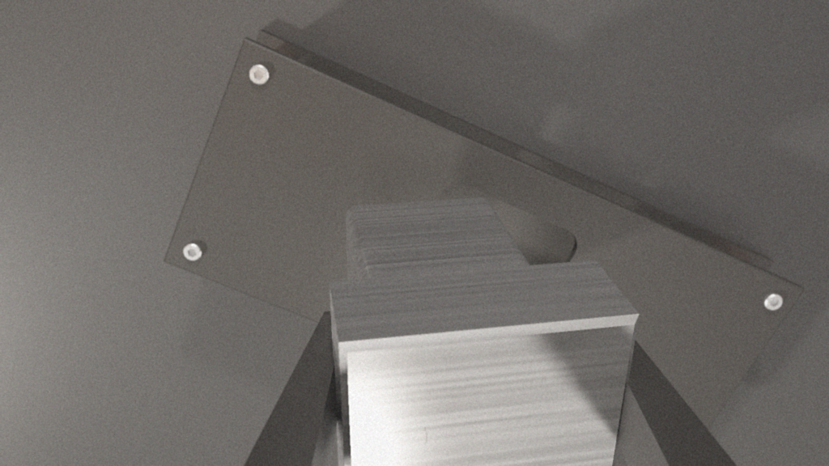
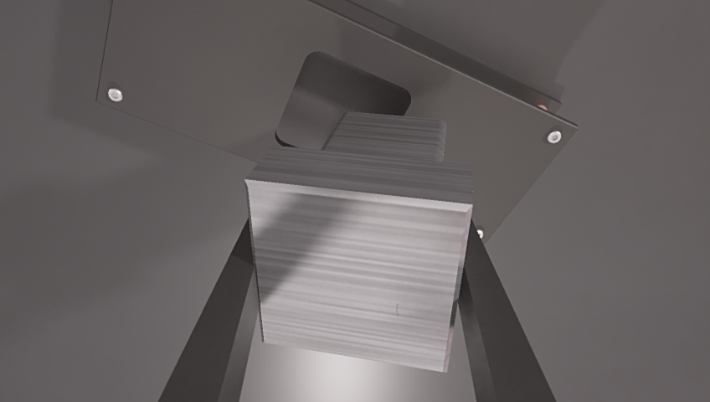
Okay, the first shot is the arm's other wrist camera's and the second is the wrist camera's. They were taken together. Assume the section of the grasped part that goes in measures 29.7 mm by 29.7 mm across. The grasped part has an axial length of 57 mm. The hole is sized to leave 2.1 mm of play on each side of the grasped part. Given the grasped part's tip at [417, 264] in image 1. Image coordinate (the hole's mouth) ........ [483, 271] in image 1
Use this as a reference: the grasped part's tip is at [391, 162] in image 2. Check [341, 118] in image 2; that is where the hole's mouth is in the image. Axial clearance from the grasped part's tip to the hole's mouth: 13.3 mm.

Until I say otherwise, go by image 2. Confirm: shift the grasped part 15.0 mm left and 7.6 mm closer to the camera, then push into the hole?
Not yet. Swing the grasped part's rear end 10 deg right and 6 deg farther from the camera, pivoting on its tip. Twist it 24 deg clockwise, as seen from its rear end. Then make that move, and guide it straight in.

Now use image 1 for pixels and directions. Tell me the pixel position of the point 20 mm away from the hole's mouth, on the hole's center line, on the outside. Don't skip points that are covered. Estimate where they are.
[491, 310]

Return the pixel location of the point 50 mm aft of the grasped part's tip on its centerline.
[476, 419]

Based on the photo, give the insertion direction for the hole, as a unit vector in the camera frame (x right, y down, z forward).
[0.00, -0.35, 0.94]

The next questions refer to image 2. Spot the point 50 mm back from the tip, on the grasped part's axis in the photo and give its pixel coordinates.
[358, 263]

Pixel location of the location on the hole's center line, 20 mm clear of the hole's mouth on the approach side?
[338, 152]

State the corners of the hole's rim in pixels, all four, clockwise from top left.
[310, 46], [416, 93], [367, 179], [271, 141]

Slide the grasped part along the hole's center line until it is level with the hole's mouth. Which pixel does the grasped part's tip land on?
[389, 140]

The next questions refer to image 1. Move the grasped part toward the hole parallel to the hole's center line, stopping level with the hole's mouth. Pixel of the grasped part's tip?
[417, 241]

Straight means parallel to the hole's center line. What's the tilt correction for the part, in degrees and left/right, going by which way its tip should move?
10° right

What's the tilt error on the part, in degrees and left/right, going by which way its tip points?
10° left
